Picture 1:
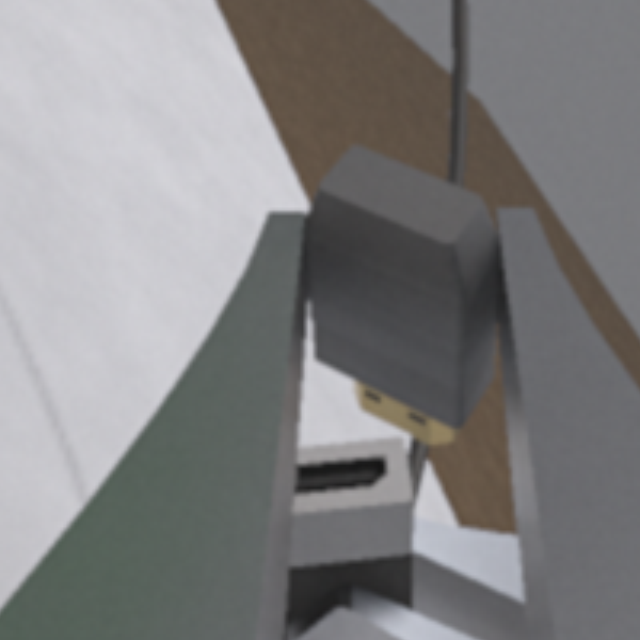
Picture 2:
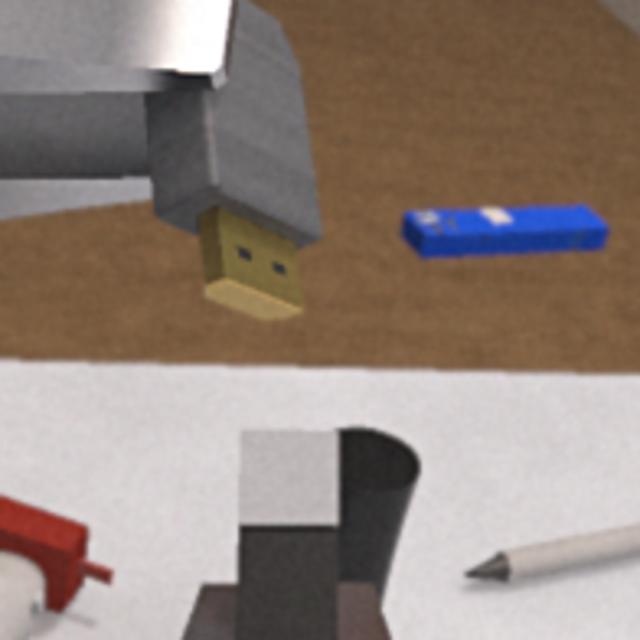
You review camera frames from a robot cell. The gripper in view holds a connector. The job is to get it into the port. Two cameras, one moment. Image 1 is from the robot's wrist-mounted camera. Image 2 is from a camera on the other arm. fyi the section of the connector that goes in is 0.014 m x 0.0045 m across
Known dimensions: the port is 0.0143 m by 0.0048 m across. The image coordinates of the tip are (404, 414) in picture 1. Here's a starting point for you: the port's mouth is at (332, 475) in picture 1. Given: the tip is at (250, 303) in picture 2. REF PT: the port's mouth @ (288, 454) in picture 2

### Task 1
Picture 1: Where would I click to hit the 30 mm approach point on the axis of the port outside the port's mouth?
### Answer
(327, 300)

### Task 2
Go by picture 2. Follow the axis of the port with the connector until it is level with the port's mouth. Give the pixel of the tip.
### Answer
(247, 432)

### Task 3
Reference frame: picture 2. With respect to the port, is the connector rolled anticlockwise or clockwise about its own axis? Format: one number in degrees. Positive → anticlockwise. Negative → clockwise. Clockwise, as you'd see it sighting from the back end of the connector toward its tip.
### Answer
-38

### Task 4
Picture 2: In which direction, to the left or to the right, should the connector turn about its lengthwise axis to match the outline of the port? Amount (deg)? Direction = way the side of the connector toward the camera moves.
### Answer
38° right

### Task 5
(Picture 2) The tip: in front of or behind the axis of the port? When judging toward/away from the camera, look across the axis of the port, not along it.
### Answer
in front

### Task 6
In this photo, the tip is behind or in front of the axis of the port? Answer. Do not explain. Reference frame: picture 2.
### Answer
in front

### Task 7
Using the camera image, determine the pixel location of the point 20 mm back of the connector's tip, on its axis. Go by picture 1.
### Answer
(402, 307)

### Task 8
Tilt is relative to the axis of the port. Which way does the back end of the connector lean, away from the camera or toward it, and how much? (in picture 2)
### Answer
Away from the camera, 2 degrees.

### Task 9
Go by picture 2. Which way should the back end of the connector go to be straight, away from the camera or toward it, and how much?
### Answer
Toward the camera, 2 degrees.

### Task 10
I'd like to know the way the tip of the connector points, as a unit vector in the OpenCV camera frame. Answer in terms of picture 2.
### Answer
[0.13, 0.91, -0.39]

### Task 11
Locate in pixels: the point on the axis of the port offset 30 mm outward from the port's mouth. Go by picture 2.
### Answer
(291, 210)

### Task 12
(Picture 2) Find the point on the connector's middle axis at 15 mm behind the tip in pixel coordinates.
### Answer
(236, 182)

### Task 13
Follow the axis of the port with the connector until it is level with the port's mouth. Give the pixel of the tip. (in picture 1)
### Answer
(404, 497)

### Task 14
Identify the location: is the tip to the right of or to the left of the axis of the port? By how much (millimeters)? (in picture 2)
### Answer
5 mm left

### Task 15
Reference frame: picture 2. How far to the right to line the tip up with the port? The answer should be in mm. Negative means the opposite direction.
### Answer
+5

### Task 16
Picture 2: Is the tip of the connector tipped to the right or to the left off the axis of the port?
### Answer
right

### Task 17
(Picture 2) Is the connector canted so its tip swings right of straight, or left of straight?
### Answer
Right

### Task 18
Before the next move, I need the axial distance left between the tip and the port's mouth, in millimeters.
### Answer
15
